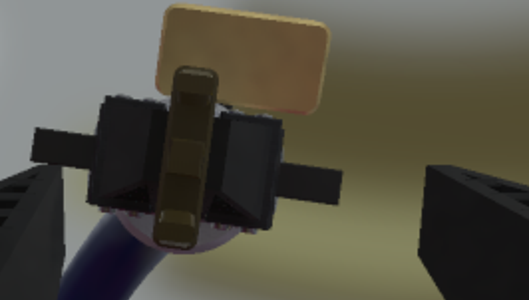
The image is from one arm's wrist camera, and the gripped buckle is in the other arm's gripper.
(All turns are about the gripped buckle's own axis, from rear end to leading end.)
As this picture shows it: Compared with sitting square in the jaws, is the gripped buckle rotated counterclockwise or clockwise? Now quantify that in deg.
0 degrees
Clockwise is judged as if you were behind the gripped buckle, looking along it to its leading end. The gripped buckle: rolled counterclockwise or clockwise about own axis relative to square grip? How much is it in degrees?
0 degrees
